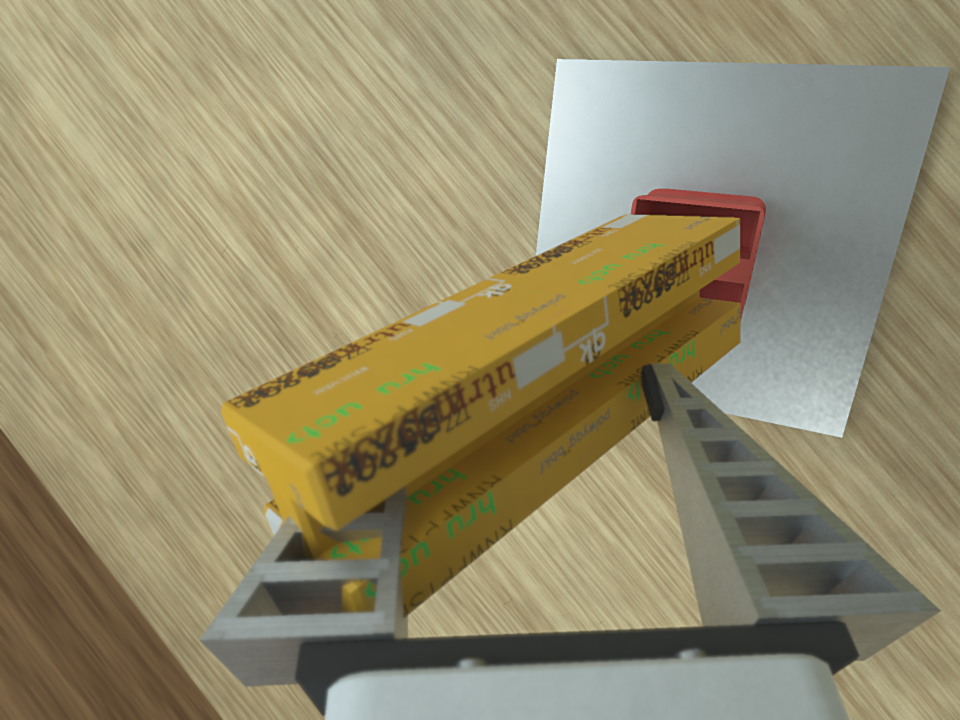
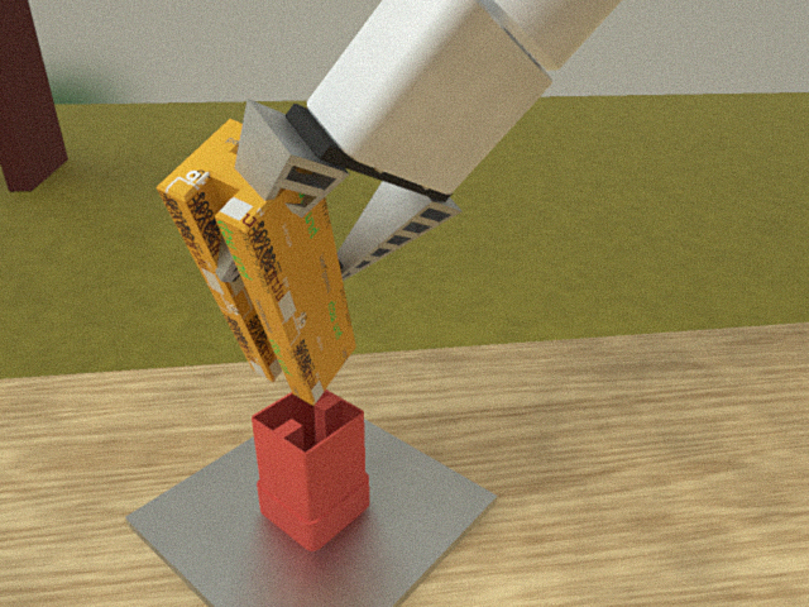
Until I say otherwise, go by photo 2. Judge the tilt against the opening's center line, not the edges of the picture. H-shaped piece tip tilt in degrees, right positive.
7
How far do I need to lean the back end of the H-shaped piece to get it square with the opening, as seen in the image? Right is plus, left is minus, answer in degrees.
7°
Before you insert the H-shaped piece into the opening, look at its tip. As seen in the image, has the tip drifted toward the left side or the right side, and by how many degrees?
The right side, 7 degrees
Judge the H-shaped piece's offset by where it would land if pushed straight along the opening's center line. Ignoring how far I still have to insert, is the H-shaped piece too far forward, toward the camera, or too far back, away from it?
It's too far back.
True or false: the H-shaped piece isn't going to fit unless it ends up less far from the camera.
True
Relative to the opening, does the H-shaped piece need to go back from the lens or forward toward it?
Forward toward the lens, 1.6 mm.
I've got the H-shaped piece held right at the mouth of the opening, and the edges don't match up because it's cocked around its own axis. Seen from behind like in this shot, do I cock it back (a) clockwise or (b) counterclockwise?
a
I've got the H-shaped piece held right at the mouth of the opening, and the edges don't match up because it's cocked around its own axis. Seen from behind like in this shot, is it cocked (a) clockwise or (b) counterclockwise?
b
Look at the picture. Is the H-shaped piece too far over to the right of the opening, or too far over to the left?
right
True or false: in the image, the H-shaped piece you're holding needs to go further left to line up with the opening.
True
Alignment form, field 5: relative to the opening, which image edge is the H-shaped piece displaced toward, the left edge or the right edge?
Right edge
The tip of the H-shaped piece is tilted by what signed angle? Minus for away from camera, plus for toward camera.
-28°
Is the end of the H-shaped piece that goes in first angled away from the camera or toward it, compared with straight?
away
